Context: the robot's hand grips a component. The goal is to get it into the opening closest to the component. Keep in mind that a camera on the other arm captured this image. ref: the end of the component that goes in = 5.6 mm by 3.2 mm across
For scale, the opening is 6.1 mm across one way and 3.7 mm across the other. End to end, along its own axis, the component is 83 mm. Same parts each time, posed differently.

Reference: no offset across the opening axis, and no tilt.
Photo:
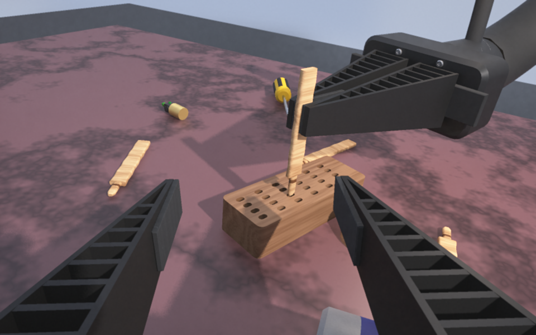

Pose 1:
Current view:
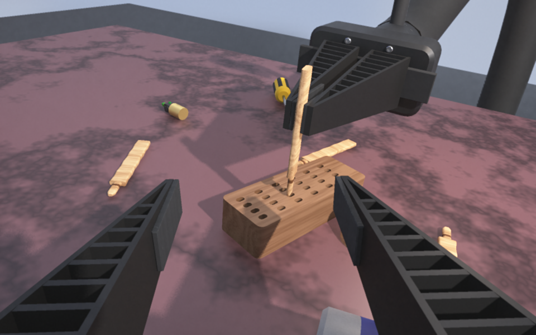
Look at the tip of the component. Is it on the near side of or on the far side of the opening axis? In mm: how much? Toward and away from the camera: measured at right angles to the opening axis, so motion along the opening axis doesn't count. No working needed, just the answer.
1.5 mm to the near side
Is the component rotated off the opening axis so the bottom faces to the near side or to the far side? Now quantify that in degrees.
0 deg
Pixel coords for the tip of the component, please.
(288, 194)
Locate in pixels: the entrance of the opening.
(290, 194)
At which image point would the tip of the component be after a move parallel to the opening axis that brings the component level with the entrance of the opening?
(288, 195)
